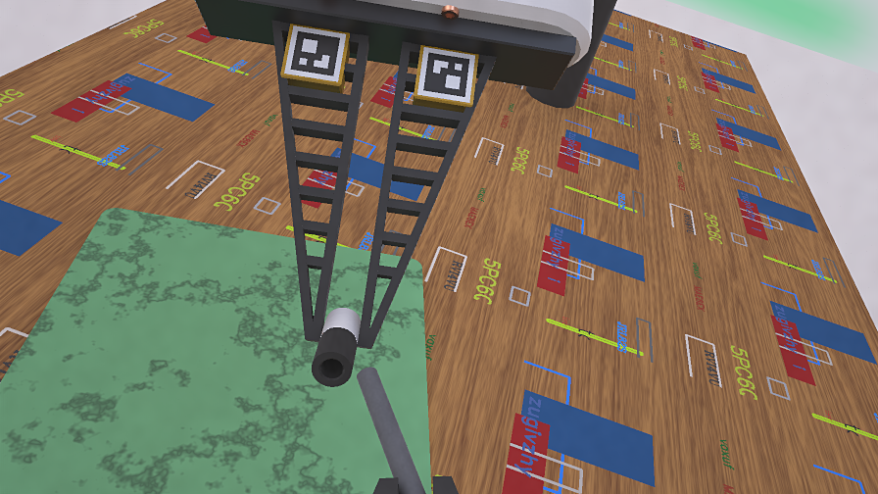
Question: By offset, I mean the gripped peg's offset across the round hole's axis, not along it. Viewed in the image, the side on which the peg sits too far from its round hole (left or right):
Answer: Right
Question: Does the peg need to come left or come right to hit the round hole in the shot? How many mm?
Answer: Left, 8 mm
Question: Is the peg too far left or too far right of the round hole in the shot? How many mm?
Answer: Right, 8 mm
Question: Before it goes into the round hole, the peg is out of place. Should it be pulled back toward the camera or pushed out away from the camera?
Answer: Pushed out
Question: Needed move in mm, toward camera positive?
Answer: -2 mm
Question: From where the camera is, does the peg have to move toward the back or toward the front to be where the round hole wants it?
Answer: back
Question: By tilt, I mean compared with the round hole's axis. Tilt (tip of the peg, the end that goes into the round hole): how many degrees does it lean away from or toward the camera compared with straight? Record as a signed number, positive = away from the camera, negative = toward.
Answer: -19°
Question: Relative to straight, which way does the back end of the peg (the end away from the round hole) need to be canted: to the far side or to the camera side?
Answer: Camera side
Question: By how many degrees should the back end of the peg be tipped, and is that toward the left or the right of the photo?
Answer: 26°, toward the left.
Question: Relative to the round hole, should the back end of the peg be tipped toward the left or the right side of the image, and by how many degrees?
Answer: Toward the left side, 26 degrees
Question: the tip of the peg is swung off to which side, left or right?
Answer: left
